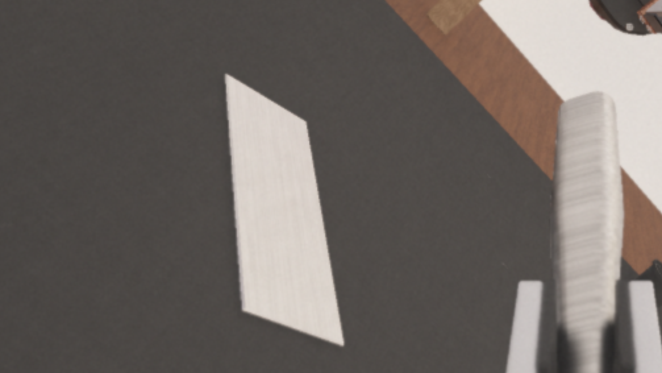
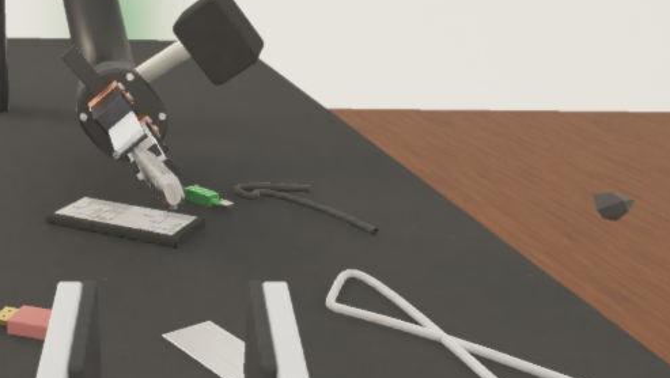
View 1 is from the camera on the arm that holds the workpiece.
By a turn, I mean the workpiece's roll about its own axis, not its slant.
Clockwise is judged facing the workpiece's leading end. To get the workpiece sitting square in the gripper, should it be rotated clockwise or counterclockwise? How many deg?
counterclockwise, 17.5°
